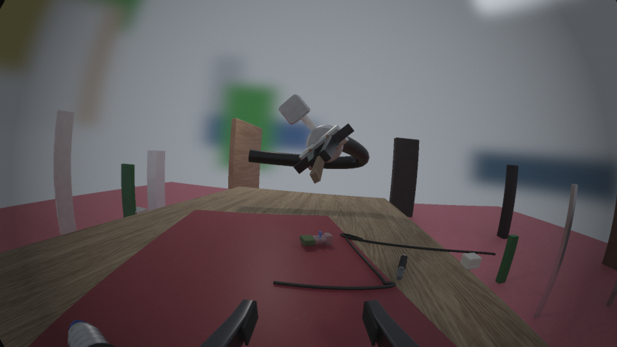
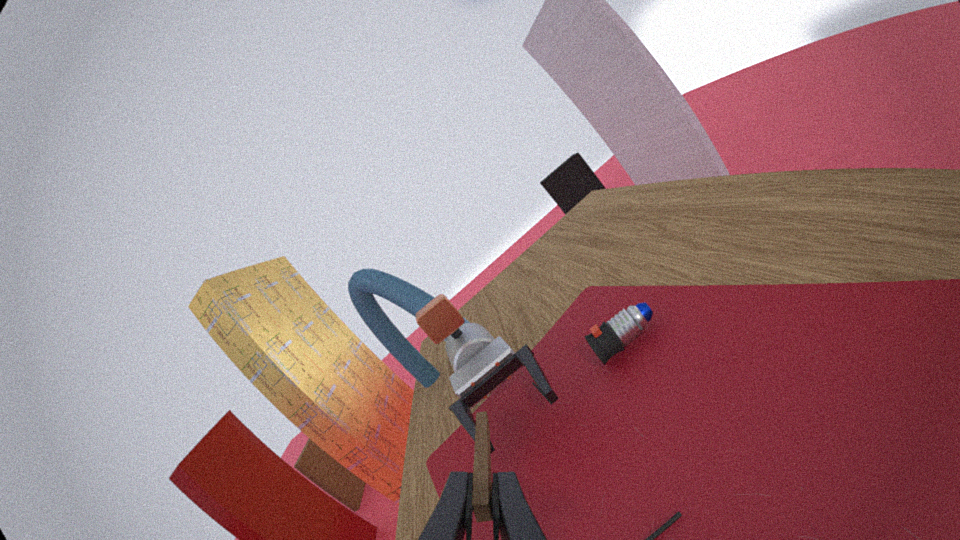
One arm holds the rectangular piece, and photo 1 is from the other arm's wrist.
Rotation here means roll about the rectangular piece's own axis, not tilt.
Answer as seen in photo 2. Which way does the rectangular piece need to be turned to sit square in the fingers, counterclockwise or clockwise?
clockwise
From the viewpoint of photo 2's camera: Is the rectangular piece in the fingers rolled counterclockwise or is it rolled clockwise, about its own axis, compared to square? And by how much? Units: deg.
counterclockwise, 11°
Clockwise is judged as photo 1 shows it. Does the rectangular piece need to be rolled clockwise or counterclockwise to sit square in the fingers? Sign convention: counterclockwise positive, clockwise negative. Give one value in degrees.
11
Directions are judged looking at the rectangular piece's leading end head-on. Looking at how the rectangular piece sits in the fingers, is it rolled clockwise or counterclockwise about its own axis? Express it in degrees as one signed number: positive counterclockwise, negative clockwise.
-11
